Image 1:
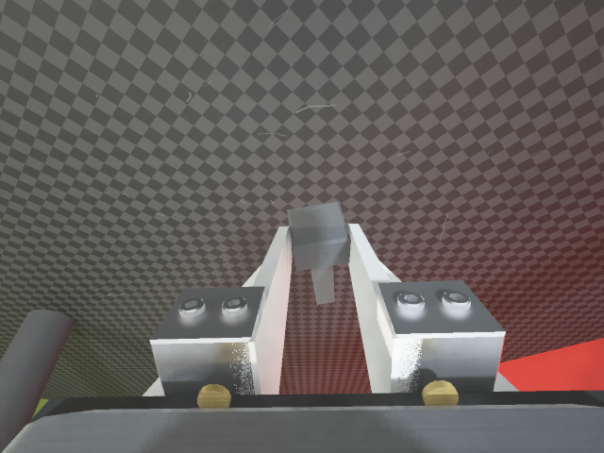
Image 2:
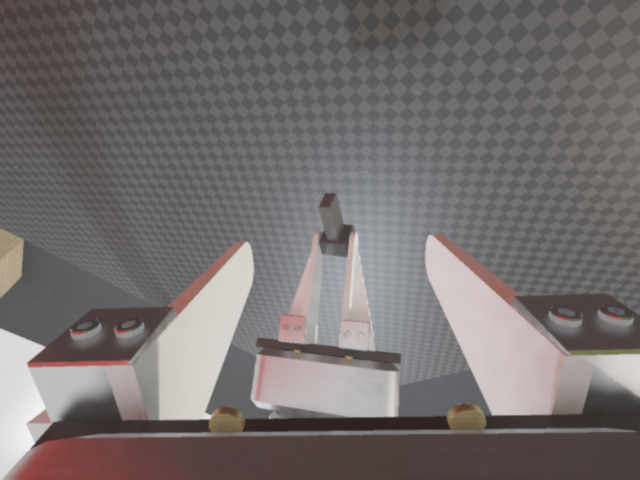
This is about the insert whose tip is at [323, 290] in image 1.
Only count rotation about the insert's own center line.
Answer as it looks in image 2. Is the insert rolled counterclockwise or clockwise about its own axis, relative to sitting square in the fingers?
clockwise

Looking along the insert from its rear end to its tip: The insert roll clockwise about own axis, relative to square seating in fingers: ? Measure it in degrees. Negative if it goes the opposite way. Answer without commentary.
-8
